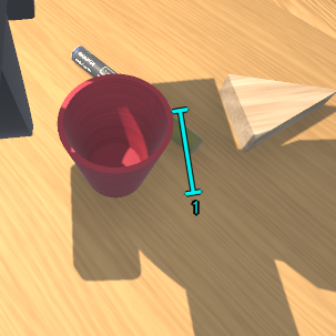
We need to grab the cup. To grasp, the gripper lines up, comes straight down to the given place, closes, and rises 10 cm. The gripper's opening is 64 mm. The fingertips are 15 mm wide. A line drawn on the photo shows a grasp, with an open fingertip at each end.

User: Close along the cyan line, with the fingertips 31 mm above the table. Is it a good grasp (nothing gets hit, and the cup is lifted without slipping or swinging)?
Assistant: No
